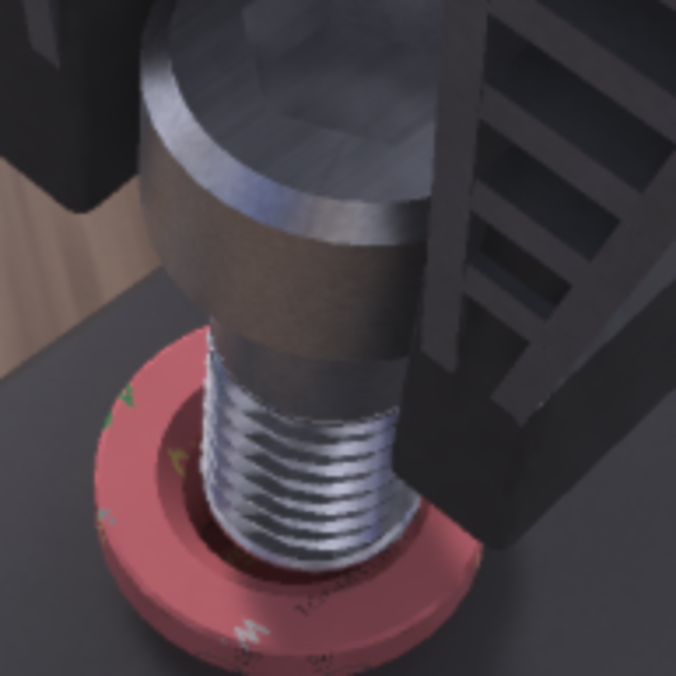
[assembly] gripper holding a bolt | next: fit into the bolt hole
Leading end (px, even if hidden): [310, 480]
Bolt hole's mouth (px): [294, 473]
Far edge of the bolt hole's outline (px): [305, 380]
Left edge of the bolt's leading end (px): [210, 468]
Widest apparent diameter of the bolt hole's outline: 223 px
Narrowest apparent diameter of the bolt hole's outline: 190 px
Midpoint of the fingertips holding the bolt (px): [328, 253]
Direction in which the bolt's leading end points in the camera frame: [0.01, 0.49, 0.87]
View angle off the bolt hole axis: 31 deg
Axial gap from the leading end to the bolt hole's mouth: 2 mm
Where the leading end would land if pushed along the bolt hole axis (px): [308, 494]
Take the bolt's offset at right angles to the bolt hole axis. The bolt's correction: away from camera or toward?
Away from the camera.
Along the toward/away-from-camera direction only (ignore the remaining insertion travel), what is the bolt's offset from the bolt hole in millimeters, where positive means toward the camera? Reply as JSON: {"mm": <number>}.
{"mm": 2}
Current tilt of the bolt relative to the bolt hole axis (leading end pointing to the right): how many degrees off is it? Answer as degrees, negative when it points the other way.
0
